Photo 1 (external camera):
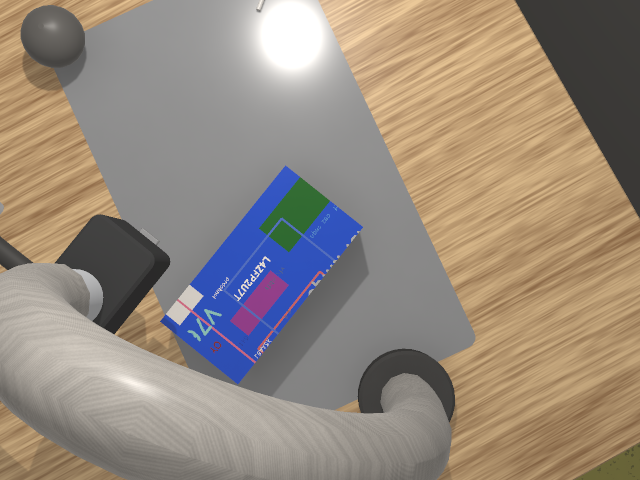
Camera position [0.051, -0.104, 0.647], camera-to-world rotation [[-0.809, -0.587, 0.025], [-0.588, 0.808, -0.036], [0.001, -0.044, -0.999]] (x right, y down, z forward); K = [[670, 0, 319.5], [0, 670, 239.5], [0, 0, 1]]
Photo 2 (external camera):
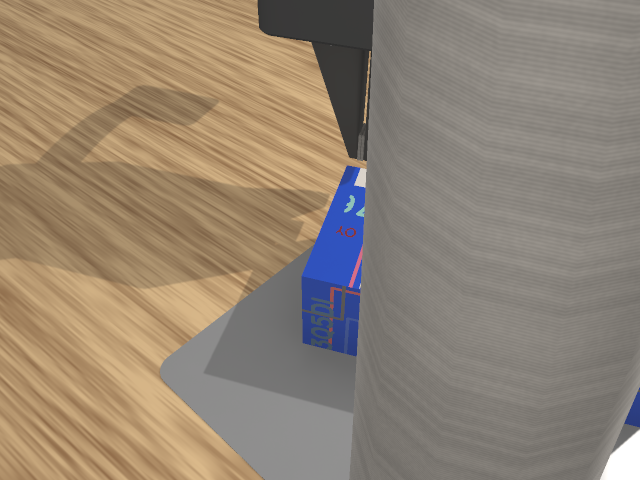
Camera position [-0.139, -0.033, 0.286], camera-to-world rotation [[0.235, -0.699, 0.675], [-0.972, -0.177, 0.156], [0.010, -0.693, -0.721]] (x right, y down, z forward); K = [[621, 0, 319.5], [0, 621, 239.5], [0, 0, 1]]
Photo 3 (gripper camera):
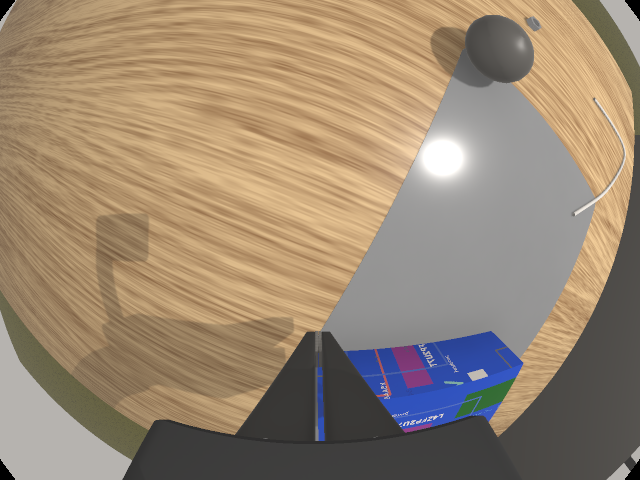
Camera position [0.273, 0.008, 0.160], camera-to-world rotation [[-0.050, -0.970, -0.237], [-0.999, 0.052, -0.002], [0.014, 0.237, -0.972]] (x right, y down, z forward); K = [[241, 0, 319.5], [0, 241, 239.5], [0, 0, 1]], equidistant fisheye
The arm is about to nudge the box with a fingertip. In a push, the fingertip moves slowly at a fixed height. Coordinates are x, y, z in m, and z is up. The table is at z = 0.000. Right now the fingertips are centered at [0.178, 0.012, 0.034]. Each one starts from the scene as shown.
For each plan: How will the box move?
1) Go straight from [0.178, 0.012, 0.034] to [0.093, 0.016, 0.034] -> It slides, and turns counterclockwise by about 25° (seen from above).
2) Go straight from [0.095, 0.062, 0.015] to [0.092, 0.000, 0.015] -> It slides along with almost no turn.
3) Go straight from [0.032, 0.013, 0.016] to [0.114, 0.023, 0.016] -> It slides, and turns clockwise by about 35° (seen from above).
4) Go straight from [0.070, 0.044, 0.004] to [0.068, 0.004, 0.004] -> It slides along with almost no turn.
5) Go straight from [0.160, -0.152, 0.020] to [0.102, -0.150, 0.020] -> It slides, and turns clockwise by about 15° (seen from above).
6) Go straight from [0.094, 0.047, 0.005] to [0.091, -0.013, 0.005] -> It slides along with almost no turn.
